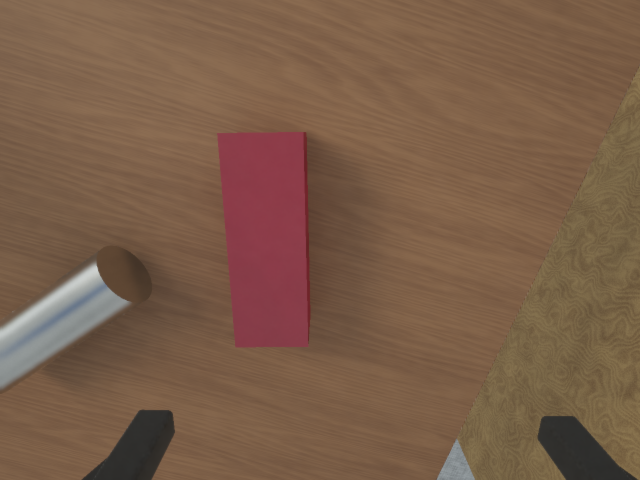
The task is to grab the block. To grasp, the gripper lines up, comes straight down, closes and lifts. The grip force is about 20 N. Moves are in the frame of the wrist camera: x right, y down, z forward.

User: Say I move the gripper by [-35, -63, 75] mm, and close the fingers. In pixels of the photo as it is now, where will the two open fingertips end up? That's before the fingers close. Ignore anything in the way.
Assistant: [162, 213] and [372, 216]

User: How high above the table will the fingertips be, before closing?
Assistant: 41 mm

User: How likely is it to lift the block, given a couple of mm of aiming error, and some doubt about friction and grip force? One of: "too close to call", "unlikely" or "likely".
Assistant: unlikely
